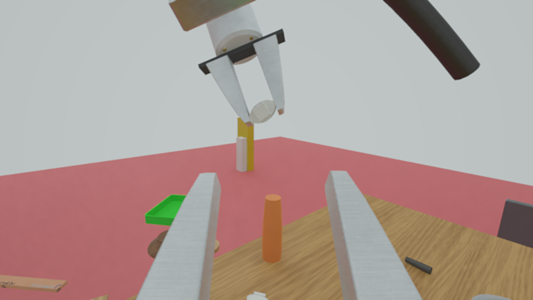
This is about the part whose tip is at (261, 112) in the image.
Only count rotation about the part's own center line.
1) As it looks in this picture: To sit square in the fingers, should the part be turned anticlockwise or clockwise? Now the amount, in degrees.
clockwise, 16 degrees
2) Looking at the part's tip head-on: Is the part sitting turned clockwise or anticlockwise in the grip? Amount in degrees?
anticlockwise, 16 degrees
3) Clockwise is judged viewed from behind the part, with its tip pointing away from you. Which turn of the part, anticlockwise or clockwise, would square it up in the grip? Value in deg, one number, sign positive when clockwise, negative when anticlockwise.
-16
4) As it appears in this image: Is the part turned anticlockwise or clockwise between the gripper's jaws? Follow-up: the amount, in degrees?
anticlockwise, 16 degrees
